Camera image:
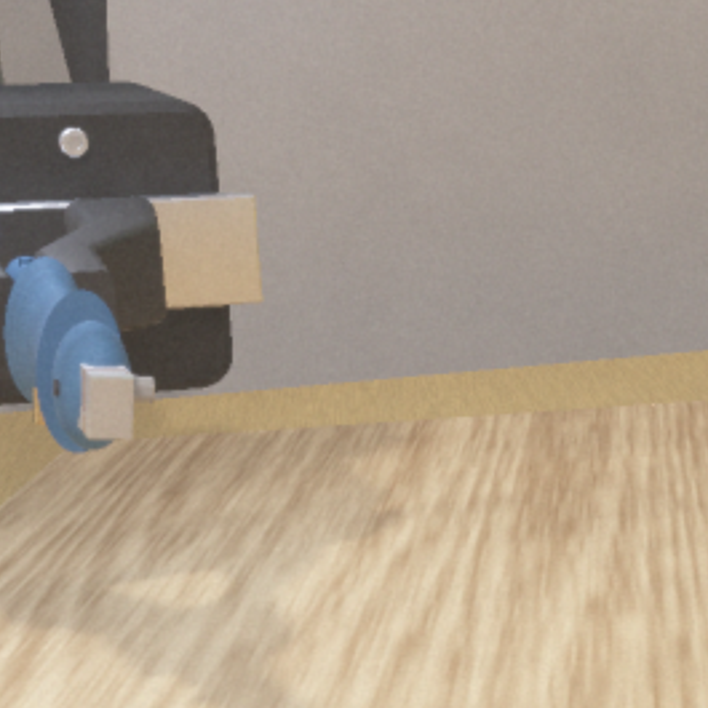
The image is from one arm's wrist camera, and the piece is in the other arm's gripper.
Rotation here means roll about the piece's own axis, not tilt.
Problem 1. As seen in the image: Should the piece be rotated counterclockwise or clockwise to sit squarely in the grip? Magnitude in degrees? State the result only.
counterclockwise, 7.3 deg
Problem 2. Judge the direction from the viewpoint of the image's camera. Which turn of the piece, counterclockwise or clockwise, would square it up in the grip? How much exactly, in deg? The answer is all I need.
counterclockwise, 7.3 deg
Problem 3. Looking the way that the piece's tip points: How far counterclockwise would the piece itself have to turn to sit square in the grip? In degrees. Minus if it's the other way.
-7.3
